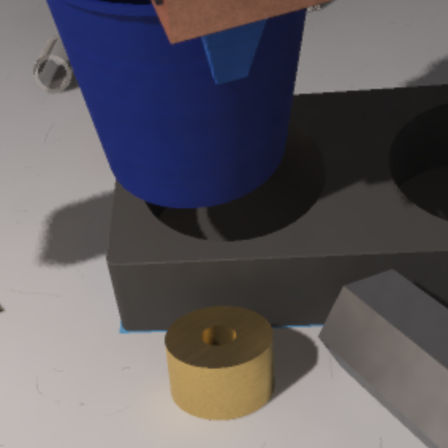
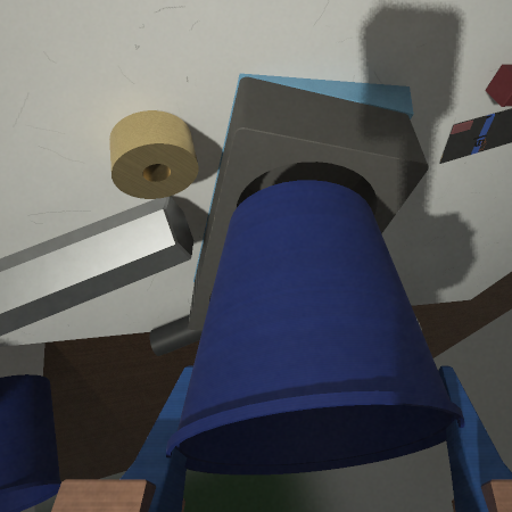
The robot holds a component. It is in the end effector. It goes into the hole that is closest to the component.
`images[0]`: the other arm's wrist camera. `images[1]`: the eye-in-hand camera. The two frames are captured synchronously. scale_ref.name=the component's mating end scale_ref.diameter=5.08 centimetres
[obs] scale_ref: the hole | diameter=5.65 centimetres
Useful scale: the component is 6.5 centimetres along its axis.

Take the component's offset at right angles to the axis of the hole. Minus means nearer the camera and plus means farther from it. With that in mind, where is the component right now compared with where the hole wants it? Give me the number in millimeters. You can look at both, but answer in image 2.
-10.9 mm

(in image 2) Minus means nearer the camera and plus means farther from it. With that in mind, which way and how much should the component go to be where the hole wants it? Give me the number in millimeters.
+10.9 mm

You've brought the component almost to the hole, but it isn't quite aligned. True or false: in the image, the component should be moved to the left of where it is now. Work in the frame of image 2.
False
